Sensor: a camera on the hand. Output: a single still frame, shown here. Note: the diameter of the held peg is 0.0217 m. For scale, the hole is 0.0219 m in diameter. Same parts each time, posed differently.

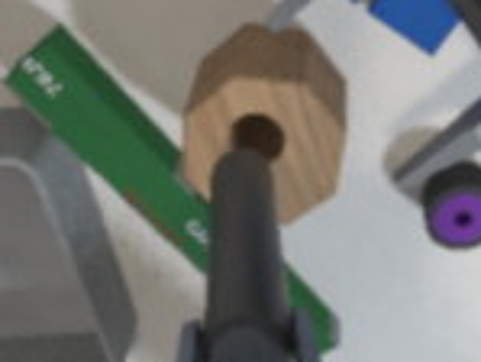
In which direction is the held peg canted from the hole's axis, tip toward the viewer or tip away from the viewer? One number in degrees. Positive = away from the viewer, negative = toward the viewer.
9

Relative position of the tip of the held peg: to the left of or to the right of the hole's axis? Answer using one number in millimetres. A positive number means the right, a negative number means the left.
-2.9

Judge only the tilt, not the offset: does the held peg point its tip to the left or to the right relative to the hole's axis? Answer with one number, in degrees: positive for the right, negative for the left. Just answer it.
-5

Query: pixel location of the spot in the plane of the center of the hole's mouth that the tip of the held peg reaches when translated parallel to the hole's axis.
(249, 135)

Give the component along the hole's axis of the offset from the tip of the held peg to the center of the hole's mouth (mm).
29.3 mm

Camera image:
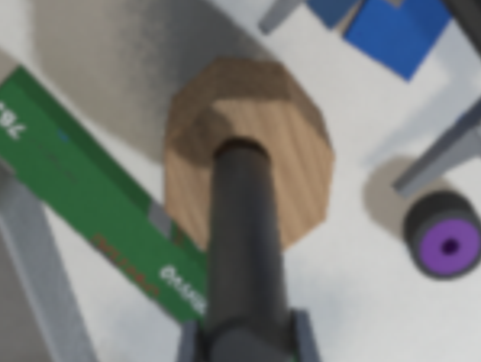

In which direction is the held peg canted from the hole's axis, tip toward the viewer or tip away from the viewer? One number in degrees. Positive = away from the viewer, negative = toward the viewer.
0

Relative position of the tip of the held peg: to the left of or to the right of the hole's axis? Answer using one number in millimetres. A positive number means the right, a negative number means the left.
0.0

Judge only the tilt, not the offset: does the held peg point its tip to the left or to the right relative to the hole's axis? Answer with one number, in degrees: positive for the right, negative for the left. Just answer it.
0

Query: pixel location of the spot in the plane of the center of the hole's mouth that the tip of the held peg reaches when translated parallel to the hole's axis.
(241, 165)

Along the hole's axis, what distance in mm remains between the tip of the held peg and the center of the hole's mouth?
Unclear at this size: probably 6 to 35 mm. A closer look would help.

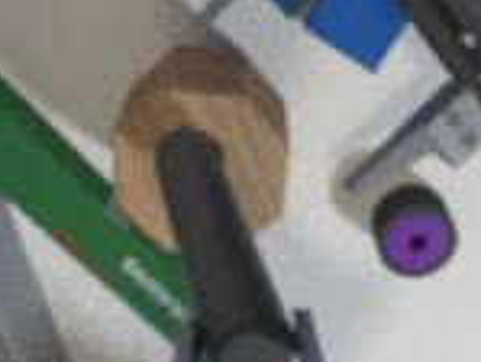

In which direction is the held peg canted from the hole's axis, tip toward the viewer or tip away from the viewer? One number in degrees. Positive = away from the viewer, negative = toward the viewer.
0

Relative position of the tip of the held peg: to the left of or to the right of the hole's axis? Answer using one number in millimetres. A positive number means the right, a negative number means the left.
-3.0

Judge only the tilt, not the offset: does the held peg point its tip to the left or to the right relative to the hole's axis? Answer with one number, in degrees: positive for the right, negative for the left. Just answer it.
-13

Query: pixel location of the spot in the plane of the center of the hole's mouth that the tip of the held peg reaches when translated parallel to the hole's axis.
(186, 146)

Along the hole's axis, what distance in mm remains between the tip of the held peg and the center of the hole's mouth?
Unclear at this size: probably 5 to 33 mm. A closer look would help.

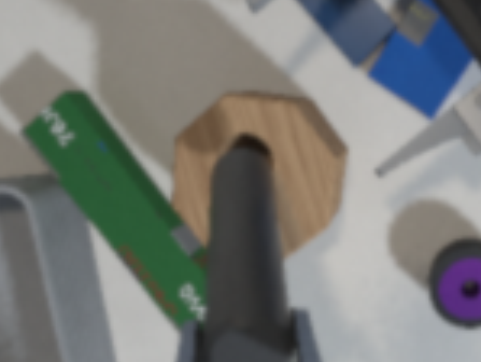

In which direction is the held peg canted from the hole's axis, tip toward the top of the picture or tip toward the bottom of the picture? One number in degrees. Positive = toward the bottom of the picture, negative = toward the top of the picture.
-16

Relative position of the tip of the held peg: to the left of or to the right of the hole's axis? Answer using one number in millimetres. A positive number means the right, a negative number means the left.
3.6

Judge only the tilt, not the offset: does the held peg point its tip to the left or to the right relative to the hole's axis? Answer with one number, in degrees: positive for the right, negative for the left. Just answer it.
-13

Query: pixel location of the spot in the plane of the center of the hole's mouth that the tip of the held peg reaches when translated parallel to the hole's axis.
(255, 169)

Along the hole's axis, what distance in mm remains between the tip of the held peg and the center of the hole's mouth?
Unclear from nearly end-on: probably 17 to 47 mm. A side view would help.

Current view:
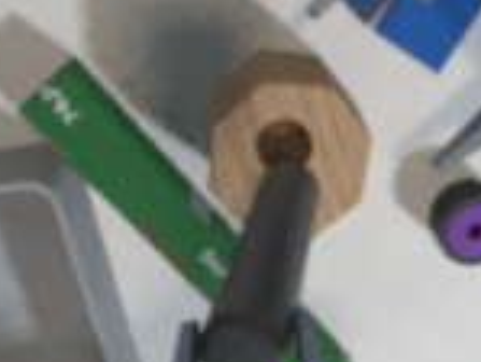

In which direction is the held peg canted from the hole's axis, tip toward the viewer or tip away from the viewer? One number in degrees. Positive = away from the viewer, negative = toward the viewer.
2

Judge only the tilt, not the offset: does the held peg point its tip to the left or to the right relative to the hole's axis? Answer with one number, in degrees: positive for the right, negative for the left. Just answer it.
9

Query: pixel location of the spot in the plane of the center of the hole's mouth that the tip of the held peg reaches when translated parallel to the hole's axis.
(284, 159)

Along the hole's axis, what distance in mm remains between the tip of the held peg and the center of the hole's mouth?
Unclear at this size: probably 26 to 56 mm. A closer look would help.

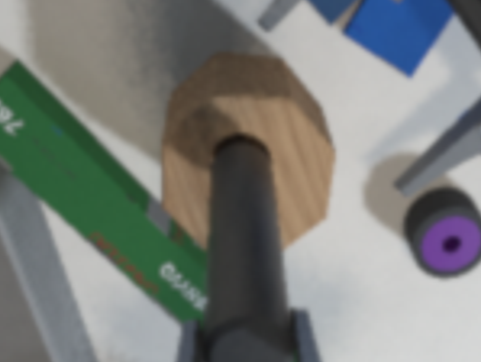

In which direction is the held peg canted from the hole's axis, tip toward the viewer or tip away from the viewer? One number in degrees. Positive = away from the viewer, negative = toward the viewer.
0

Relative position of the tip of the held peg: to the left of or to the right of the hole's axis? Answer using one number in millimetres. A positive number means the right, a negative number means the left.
0.1

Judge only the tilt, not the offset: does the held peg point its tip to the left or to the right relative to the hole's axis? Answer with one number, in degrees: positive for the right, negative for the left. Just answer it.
0

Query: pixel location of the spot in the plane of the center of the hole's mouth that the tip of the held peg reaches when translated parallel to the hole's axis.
(241, 163)

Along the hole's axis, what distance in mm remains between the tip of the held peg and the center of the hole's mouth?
Unclear at this size: probably 4 to 32 mm. A closer look would help.

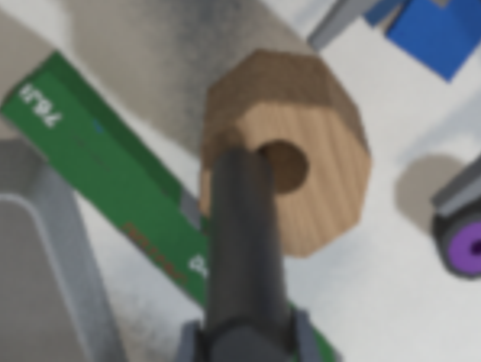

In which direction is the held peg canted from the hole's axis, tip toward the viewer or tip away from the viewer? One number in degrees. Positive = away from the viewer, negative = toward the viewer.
5

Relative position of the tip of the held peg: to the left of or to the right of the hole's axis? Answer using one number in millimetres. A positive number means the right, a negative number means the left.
-12.9

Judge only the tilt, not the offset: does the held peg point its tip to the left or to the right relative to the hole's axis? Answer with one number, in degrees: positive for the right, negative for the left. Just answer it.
-2

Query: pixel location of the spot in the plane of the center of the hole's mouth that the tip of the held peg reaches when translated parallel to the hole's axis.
(242, 166)

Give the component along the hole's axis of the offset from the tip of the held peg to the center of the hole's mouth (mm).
7.6 mm

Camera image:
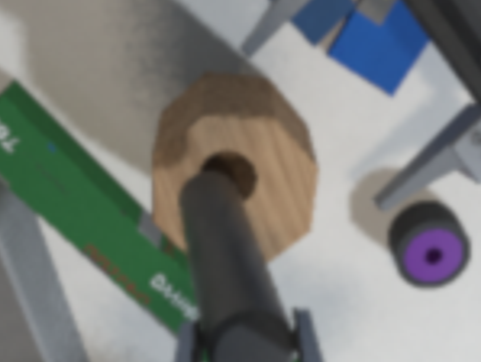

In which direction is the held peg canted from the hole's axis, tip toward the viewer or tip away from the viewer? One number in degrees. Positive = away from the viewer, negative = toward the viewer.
5

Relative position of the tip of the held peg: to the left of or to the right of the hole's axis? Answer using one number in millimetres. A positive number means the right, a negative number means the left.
-6.6

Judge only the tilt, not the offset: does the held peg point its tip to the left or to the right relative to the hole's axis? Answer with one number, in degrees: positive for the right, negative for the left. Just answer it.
-7

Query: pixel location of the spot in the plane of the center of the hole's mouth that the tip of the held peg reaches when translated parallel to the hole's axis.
(209, 180)

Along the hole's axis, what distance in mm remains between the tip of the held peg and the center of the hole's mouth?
Unclear at this size: probably 13 to 42 mm. A closer look would help.
